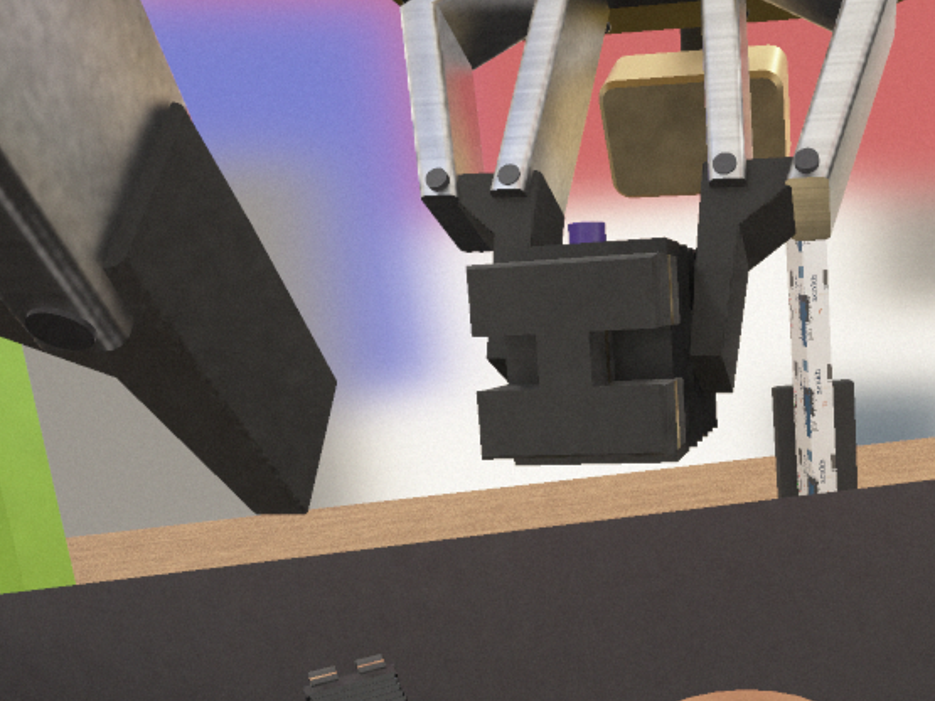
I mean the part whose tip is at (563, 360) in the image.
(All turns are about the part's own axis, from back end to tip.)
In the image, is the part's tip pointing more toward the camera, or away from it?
toward
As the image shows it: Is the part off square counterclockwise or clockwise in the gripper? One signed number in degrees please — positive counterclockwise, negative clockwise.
2
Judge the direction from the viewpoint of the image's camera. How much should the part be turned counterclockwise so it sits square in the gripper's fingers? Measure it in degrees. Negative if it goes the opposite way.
-2
